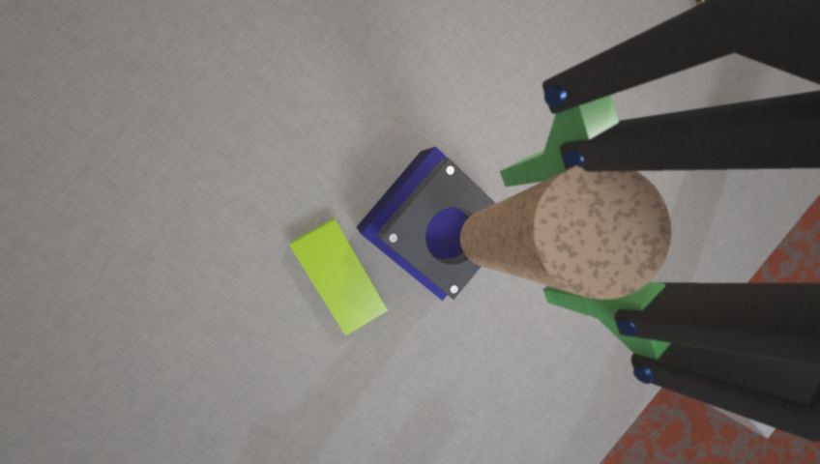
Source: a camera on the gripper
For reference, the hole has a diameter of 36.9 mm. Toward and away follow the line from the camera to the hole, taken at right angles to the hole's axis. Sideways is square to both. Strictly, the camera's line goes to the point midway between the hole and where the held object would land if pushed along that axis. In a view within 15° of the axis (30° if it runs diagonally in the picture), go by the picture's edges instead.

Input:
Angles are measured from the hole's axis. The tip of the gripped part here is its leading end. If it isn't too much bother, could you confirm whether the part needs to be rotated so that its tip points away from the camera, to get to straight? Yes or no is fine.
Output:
No
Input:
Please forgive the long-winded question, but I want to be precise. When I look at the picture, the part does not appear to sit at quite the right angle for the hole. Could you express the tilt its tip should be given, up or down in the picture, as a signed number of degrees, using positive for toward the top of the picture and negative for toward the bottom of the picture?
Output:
+4°
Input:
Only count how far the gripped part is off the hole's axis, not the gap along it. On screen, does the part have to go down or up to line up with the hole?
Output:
Down
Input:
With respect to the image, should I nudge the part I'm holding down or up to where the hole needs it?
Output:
down
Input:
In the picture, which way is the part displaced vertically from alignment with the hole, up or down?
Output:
Up
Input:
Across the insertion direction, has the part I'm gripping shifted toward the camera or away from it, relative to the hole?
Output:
It has shifted away from the camera.
